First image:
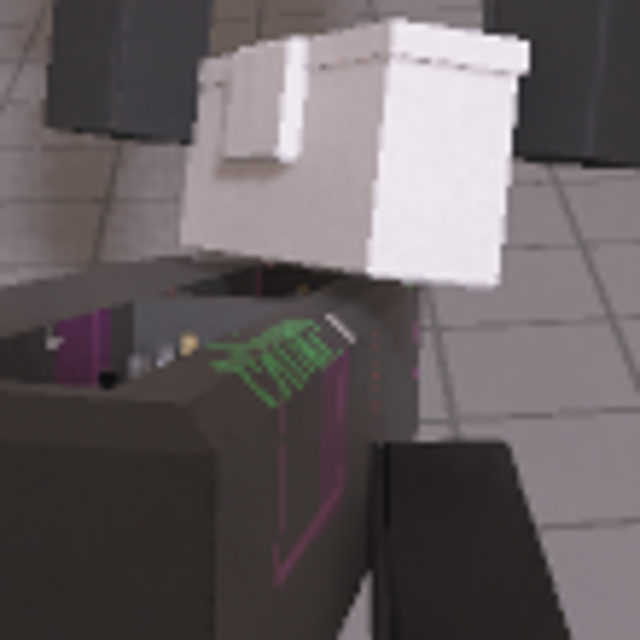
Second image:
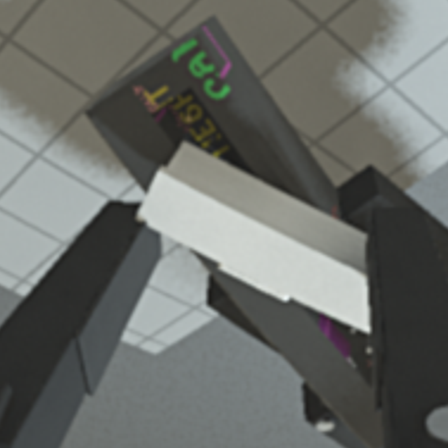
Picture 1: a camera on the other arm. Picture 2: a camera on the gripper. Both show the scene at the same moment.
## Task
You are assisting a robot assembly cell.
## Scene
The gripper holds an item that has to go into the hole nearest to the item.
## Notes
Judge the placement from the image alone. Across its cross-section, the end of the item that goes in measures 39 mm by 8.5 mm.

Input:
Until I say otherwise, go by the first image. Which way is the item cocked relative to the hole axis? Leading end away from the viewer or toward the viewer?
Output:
toward

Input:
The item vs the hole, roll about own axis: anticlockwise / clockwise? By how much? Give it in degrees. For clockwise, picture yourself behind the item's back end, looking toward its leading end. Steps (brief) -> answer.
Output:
Across its leading end, its midline runs from (257, 261) to (371, 272)
Matched to the hole, that would run from (255, 260) to (375, 273)
So it's rolled about 28° anticlockwise
So: anticlockwise, 28°

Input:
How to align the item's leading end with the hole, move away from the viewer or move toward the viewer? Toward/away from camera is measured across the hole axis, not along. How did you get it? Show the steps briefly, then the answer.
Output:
The first image: leading end at (315, 266), hole at (275, 278)
The second image: leading end at (277, 214), hole at (239, 192)
Let g be the gap along the axis, d the offset away from the first image's camera, and s the offset to the right in the first image
s ≈ 2.8 mm
In the first image it looks 0.9 mm out along the axis: 1.0 g + 0.06 d = 0.9
In the second image it looks 7.3 mm across the axis (right is positive): -0.88 d + 0.48 s = 7.3
Solving: g = 1.3 mm, d = -6.8 mm
So: away

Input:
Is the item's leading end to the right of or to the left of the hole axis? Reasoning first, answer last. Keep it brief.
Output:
Leading end at (315, 266), hole at (275, 278)
Gap along the axis ≈ 1.4 mm
Pushed straight in, it lands at (314, 286)
Its miss has a component of 38.8 px to the right
Scale that way ≈ 14.0 px/mm
Offset = 38.8 / 14.0 = 2.8 mm
So: right

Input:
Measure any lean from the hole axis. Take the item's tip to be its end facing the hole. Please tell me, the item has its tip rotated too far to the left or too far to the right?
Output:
Too far to the left.

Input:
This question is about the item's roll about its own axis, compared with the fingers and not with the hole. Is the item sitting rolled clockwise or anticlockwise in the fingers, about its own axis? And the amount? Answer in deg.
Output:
clockwise, 28°
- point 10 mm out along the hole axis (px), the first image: (280, 143)
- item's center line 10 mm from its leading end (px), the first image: (330, 124)
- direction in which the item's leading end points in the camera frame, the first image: [-0.10, 0.99, -0.11]
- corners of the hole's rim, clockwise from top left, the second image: (150, 113), (190, 86), (324, 264), (283, 285)
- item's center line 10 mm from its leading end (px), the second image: (271, 242)
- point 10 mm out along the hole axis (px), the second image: (228, 222)
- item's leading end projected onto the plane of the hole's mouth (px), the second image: (278, 210)
